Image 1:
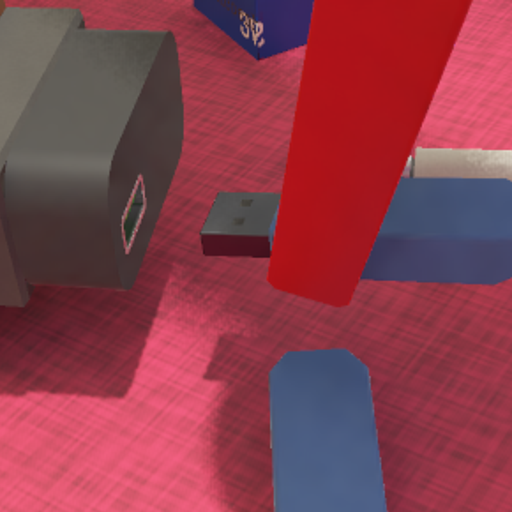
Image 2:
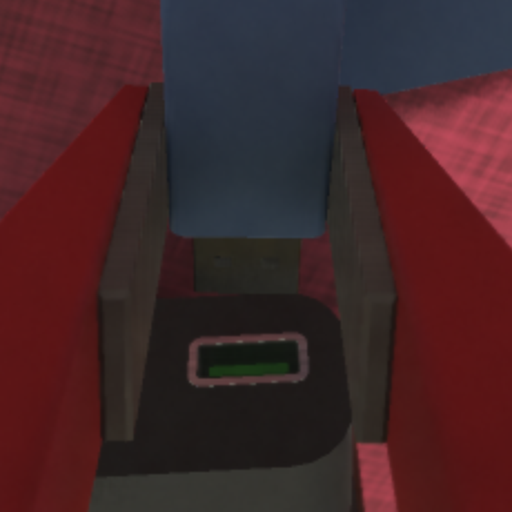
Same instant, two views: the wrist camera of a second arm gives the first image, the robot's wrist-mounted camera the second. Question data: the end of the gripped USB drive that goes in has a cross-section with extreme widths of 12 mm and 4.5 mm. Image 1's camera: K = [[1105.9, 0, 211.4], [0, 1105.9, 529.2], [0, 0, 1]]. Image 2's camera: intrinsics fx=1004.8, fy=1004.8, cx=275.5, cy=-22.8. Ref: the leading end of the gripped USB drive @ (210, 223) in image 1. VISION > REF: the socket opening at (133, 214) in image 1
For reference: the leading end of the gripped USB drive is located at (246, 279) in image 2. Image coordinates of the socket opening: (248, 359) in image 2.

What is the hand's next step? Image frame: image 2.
Tilt the gripped USB drive's rear end 3° to the left and 4° further from the camera, pivoting on its tip. Move the gripped USB drive 1 mm nearer to the camera. Then slide it straight in.
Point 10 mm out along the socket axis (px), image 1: (192, 217)
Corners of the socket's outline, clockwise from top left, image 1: (140, 178), (144, 205), (126, 250), (122, 223)
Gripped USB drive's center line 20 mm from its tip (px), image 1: (330, 226)
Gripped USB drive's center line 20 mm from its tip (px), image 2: (249, 155)
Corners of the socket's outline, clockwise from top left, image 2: (197, 344), (298, 339), (300, 373), (196, 379)
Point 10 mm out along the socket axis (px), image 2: (244, 302)
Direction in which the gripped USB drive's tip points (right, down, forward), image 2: [-0.03, 0.82, 0.57]
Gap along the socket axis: 13 mm
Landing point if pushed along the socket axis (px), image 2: (251, 353)
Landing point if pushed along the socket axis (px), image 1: (133, 219)
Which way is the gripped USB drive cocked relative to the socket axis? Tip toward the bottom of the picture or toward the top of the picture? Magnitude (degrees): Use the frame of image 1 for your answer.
1° down
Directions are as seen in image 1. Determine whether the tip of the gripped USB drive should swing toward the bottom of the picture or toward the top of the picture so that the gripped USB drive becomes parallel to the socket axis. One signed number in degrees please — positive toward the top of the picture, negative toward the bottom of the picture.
1
